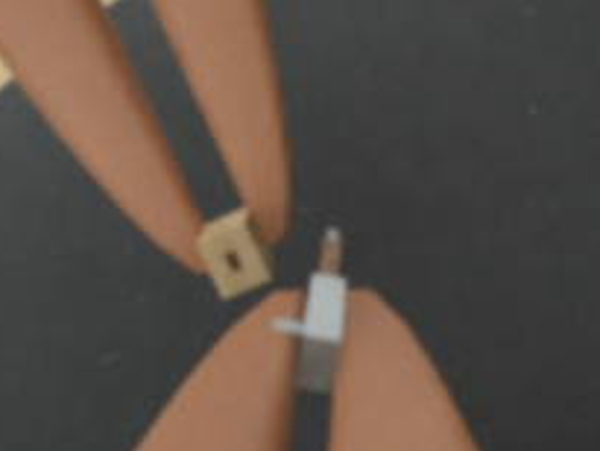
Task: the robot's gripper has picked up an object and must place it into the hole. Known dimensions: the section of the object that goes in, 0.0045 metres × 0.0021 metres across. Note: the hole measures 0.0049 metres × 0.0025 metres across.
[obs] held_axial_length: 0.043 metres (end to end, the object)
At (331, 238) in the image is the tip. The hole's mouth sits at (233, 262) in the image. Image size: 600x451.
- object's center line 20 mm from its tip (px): (325, 290)
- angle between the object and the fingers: 2°
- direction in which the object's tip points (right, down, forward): [0.08, -0.52, 0.85]
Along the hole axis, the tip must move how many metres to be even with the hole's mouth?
Can't tell exactly when looking along the axis: about 0.0080 to 0.0300 m. A side view would settle it.
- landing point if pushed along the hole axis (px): (327, 219)
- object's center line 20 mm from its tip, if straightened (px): (336, 261)
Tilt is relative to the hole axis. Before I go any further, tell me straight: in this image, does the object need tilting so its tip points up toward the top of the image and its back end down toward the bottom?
No
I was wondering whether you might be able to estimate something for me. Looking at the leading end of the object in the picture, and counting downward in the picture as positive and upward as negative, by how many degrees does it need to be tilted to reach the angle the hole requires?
+18°
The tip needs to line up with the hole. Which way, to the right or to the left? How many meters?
0.0227 m left
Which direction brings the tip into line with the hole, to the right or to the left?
left
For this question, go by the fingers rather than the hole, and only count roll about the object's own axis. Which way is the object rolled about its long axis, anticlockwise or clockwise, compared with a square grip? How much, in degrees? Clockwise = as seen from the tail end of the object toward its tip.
Hard to tell from this view: somewhere between 23° clockwise and 15° anticlockwise. I'd look again from closer, or from another side.
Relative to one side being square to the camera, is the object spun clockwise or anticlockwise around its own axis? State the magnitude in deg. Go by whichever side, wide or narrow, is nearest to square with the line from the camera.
Hard to tell from this view: probably between 32° clockwise and 6° anticlockwise. I'd look again from closer, or from another side.
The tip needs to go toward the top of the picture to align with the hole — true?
no
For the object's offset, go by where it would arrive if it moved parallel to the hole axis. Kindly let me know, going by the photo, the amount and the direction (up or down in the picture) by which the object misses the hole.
Up, 10.3 mm
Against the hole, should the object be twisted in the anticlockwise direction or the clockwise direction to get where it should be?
anticlockwise
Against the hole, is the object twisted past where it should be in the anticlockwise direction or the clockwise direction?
clockwise
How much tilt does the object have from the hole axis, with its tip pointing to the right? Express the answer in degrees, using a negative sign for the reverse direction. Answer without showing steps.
6
